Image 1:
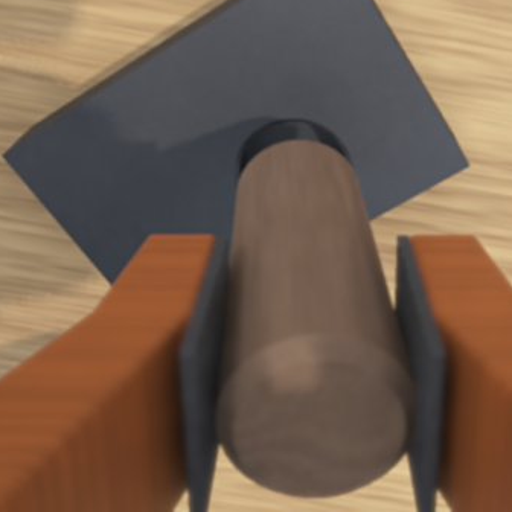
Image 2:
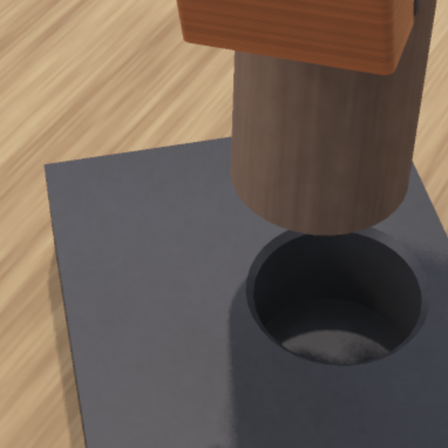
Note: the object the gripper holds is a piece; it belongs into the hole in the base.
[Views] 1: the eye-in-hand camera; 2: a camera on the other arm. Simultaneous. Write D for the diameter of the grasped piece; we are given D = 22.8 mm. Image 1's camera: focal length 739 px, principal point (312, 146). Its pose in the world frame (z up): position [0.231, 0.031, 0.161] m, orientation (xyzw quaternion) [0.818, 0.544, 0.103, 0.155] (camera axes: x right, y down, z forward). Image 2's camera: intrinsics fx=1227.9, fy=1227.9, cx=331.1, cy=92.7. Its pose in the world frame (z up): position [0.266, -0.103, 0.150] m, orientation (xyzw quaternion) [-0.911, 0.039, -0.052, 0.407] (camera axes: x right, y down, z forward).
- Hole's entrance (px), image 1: (293, 175)
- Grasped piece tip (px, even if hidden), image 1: (298, 193)
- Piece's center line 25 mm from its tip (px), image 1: (304, 261)
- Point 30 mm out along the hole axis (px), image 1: (289, 244)
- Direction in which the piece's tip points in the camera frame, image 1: [-0.06, -0.36, 0.93]
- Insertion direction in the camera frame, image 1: [0.00, -0.37, 0.93]
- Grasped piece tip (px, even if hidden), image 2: (319, 183)
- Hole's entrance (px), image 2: (338, 289)
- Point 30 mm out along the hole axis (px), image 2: (354, 130)
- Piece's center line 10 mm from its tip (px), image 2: (324, 123)
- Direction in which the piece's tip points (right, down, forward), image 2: [-0.07, 0.78, 0.62]
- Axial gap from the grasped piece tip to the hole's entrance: 18.1 mm
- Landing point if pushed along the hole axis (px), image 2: (311, 274)
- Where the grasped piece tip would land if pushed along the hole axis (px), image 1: (299, 156)
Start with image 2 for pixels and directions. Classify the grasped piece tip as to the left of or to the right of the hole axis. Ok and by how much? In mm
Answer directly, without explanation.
3.8 mm left
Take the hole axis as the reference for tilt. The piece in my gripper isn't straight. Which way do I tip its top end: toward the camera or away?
Toward the camera.
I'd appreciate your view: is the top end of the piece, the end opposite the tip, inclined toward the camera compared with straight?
No
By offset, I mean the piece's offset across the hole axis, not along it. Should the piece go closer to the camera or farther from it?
Closer
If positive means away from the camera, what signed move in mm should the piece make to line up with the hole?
-2.2 mm
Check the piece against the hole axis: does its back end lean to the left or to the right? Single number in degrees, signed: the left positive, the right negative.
0
